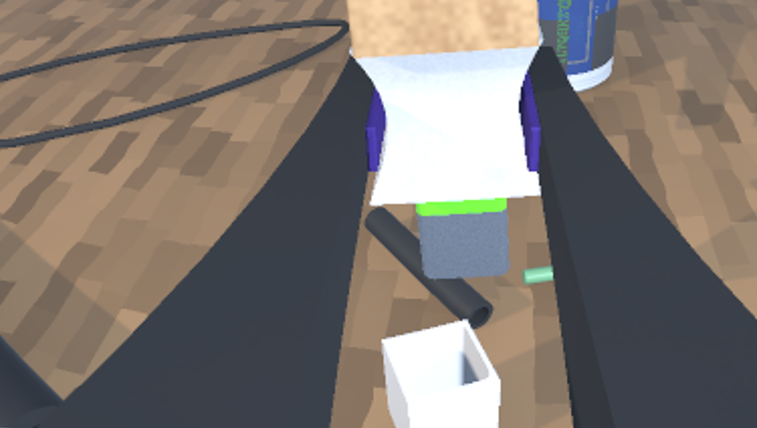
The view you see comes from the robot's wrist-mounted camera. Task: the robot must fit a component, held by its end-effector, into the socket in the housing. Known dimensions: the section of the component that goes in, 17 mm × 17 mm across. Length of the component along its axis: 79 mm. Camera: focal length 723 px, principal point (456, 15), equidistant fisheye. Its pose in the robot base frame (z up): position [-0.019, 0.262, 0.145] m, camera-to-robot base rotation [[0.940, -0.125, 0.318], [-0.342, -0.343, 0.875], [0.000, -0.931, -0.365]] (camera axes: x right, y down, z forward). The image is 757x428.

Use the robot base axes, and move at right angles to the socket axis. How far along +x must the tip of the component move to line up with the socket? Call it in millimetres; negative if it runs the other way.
-9
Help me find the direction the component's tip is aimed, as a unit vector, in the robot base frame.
[0.04, -0.09, -1.00]
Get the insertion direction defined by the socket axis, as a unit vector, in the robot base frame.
[0.00, 0.00, -1.00]
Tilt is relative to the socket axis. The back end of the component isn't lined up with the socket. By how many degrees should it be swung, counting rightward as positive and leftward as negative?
+4°
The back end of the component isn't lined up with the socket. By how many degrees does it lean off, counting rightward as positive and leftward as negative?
-4°
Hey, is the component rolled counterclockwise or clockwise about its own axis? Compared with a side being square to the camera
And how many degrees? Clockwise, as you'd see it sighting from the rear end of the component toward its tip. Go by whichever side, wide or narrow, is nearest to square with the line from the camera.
Clockwise, 2°
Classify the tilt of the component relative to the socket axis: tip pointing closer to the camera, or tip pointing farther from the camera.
Closer
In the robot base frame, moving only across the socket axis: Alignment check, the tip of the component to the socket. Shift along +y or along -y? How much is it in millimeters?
-y, 8 mm
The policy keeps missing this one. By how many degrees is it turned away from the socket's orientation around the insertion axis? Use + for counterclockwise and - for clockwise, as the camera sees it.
-20°
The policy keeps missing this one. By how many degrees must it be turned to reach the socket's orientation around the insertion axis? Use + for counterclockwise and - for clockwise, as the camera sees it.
20°
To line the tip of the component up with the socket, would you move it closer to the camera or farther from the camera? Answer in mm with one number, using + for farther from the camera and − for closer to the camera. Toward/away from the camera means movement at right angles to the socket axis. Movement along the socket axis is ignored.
-11
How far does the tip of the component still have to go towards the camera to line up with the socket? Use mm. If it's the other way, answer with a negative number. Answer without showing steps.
11
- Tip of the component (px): (466, 253)
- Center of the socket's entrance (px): (439, 359)
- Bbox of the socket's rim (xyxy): [388, 323, 492, 398]
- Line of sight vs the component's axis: 54°
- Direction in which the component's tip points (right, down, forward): [0.07, 0.95, 0.30]
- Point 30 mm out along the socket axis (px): (437, 254)
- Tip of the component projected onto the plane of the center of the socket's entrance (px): (465, 324)
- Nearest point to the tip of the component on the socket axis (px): (437, 288)
